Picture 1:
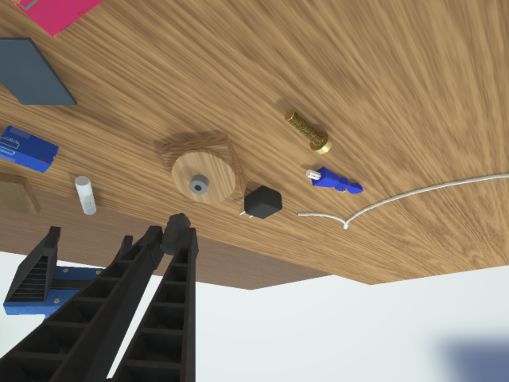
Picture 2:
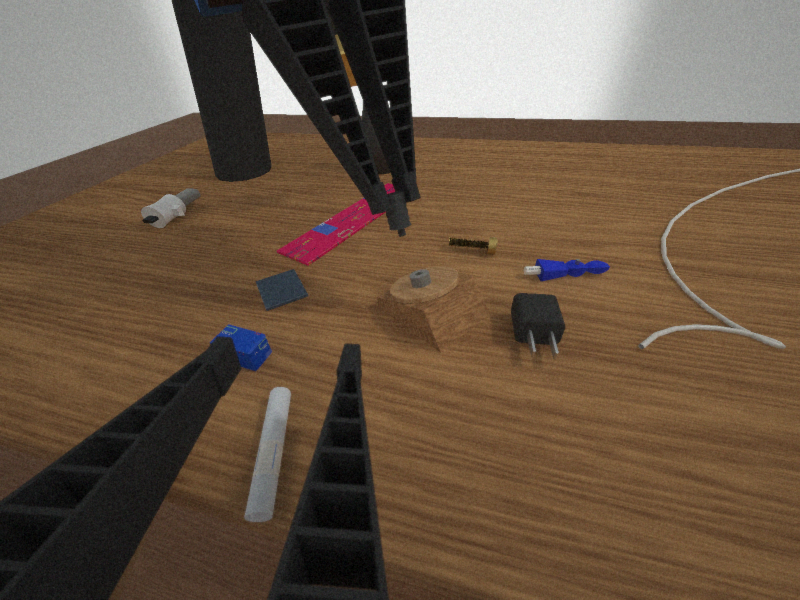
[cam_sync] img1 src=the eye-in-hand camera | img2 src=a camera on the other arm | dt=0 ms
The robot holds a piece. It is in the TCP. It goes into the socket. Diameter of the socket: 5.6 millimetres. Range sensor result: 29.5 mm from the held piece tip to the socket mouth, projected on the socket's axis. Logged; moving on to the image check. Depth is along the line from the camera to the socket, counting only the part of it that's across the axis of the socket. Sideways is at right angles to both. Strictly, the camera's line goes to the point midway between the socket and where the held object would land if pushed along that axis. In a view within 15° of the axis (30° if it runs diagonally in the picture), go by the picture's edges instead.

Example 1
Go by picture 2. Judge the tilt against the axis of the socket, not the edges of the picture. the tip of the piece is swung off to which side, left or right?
left

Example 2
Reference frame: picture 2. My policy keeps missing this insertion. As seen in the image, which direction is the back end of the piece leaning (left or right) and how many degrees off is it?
Right, 2 degrees

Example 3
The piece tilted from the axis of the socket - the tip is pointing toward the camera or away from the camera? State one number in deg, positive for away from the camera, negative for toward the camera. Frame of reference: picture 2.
-1

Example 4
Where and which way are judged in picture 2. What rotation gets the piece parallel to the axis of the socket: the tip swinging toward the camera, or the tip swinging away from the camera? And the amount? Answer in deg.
away, 1°
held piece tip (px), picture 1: (182, 215)
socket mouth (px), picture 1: (198, 188)
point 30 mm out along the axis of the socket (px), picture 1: (187, 216)
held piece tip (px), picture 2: (402, 235)
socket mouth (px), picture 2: (418, 273)
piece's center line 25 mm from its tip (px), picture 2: (393, 197)
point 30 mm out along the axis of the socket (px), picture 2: (407, 232)
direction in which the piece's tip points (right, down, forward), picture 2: [0.24, 0.90, 0.38]
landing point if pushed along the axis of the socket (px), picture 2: (414, 275)
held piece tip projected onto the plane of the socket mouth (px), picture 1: (192, 187)
